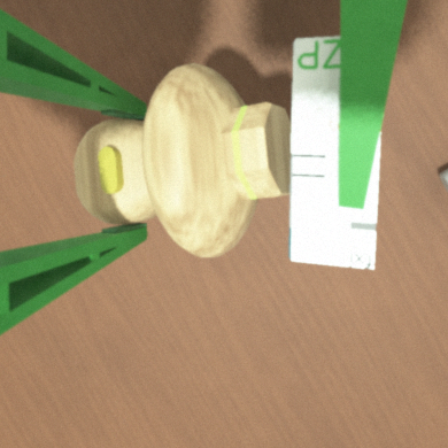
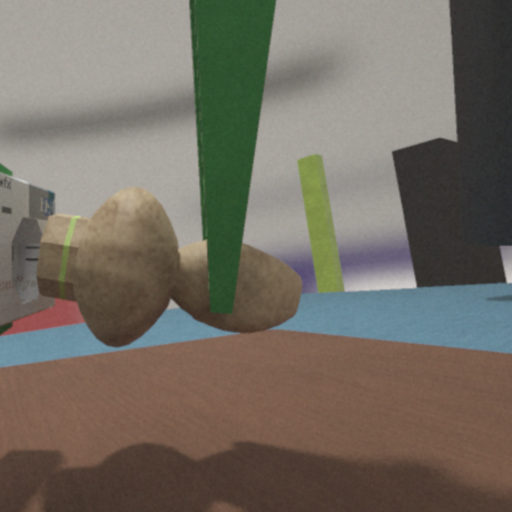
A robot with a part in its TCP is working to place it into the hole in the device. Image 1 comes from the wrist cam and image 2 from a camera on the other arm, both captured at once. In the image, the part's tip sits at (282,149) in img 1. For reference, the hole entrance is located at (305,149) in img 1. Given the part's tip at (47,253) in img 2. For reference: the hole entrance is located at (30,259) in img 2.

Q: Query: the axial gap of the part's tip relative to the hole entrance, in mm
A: 5.1 mm

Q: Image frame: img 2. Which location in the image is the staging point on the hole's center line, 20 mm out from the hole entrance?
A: (99,260)

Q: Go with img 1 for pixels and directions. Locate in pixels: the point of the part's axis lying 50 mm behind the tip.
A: (122,172)

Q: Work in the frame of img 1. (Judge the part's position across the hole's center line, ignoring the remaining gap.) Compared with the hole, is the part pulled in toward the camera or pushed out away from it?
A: Pulled in

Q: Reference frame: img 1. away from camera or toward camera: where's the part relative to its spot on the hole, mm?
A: toward camera, 1.9 mm

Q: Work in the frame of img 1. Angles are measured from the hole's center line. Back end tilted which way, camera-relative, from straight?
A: Away from the camera.

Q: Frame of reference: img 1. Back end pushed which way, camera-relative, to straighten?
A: Toward the camera.

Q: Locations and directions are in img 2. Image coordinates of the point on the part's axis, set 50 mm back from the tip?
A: (234,283)

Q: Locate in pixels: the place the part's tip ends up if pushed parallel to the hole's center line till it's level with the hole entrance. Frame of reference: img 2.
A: (30,253)

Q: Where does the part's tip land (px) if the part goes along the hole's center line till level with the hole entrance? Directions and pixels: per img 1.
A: (304,149)

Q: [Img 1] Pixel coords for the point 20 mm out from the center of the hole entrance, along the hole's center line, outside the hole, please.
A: (225,147)

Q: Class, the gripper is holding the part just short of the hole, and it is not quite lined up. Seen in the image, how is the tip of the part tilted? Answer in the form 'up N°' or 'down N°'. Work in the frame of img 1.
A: up 9°

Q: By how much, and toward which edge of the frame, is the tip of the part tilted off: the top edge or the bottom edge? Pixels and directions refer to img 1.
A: 9° toward the top edge

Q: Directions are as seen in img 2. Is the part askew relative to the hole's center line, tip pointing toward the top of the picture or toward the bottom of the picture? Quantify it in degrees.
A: up, 9 degrees

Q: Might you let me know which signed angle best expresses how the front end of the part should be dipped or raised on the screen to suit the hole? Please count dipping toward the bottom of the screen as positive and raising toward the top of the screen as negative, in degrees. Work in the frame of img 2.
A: +9°
